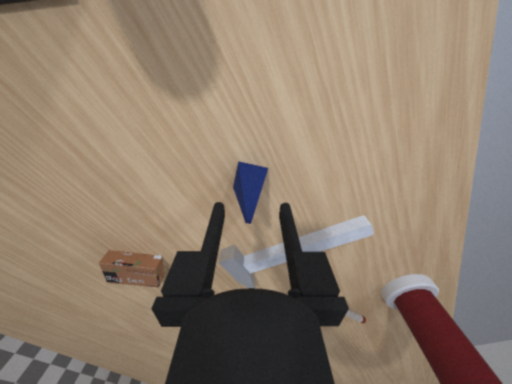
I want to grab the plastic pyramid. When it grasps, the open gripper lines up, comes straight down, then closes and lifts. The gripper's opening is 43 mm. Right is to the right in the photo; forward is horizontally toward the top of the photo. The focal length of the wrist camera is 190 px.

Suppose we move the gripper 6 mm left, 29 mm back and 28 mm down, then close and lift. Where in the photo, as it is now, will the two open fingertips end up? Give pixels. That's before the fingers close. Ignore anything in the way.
(225, 214) and (267, 215)

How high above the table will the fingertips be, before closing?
55 mm

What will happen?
It slips out as the fingers close.

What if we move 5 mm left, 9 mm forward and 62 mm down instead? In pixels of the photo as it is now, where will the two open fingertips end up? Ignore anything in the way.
(227, 165) and (268, 165)

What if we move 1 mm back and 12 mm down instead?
(227, 200) and (277, 201)

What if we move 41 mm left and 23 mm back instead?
(179, 230) and (229, 231)

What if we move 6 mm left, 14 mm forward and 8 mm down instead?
(216, 189) and (271, 190)

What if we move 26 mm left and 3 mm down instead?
(194, 207) and (247, 207)

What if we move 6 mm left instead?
(217, 209) and (271, 209)

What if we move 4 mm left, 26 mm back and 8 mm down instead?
(224, 227) and (271, 227)
